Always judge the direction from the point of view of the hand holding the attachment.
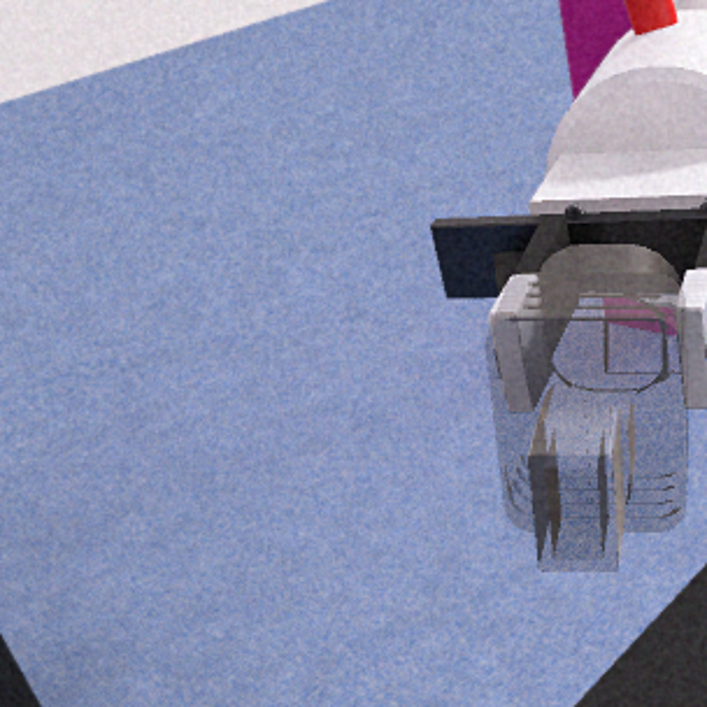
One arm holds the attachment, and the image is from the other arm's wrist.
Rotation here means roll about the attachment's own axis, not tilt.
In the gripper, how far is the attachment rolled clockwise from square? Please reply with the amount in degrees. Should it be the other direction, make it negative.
-4.5
